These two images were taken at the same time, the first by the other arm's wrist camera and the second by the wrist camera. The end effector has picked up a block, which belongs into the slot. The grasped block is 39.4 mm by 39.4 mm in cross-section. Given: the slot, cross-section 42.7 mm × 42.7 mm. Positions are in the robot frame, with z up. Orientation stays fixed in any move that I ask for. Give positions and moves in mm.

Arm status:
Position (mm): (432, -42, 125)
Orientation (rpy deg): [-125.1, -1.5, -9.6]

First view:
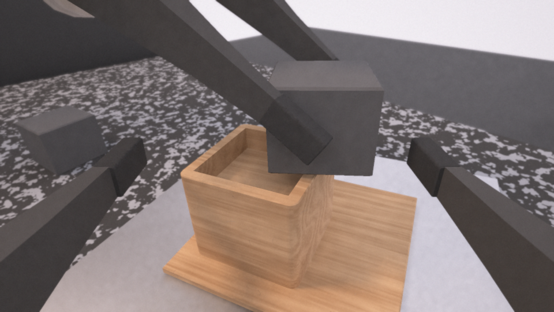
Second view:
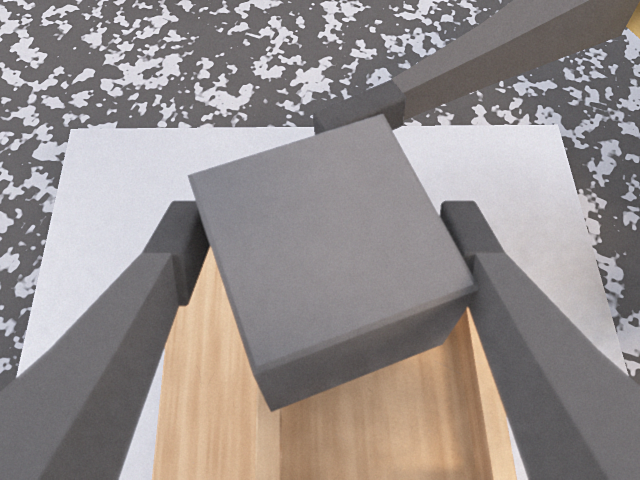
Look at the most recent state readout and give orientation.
[-125.1, -1.5, -9.6]
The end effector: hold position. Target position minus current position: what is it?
(0, 0, 0)
